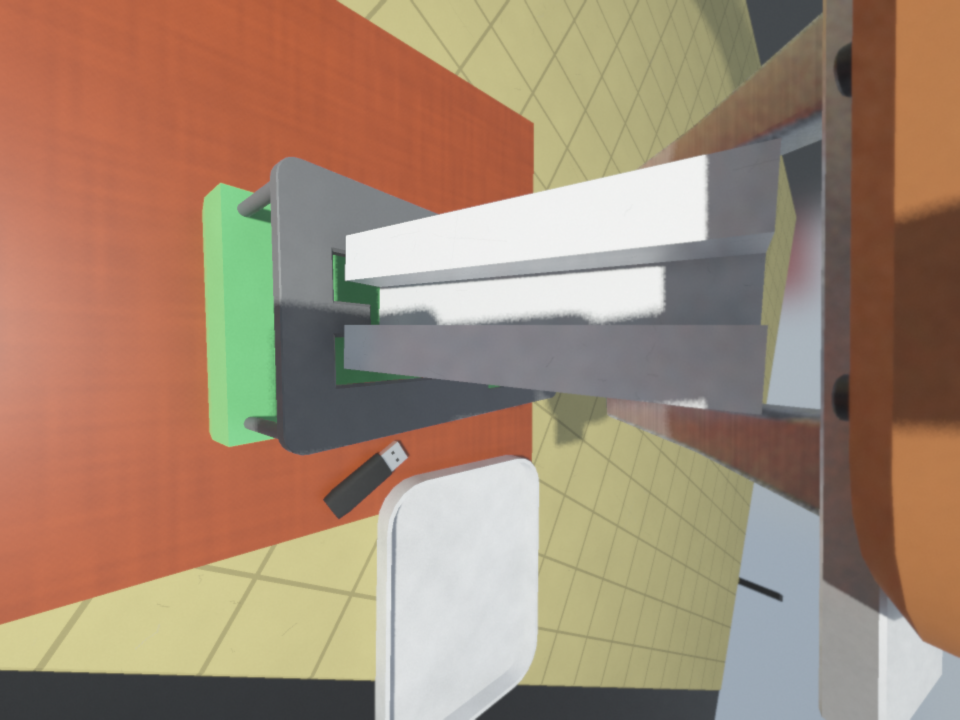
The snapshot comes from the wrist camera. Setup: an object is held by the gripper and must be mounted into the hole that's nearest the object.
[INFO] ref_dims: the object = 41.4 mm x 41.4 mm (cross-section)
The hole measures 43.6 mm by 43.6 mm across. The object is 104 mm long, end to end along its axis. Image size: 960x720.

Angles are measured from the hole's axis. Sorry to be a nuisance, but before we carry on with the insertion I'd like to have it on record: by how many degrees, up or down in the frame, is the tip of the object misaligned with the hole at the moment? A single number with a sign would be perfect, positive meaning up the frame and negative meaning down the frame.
+4°
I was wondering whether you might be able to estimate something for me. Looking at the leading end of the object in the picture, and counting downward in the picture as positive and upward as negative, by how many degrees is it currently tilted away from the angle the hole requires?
-4°
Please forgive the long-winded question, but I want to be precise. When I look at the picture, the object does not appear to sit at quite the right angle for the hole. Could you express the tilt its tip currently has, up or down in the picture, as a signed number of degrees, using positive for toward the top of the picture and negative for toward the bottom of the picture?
+4°
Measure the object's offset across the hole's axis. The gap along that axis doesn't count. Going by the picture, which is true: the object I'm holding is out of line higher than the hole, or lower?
higher
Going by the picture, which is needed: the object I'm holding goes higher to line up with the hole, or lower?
lower
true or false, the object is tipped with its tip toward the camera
true
